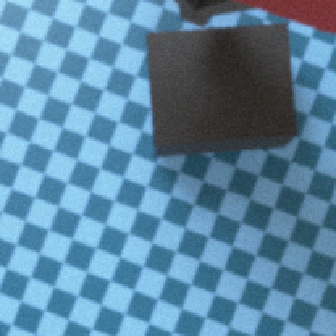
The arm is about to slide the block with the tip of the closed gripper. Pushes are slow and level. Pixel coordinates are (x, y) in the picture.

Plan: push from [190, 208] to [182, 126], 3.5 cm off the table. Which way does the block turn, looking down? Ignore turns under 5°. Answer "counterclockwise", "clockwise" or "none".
clockwise
